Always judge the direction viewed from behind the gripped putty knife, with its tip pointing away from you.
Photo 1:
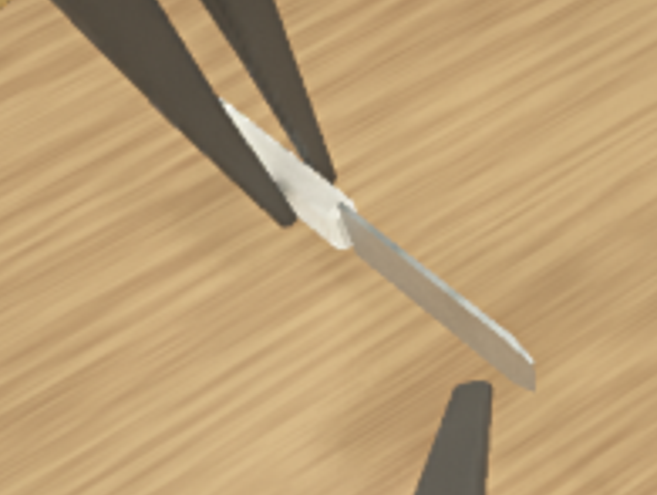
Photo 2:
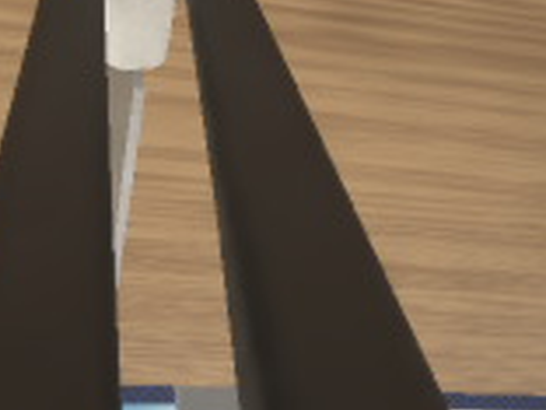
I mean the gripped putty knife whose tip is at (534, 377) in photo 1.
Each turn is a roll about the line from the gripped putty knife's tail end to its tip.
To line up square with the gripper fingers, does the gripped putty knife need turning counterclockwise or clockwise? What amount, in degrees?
Clockwise, 7 deg
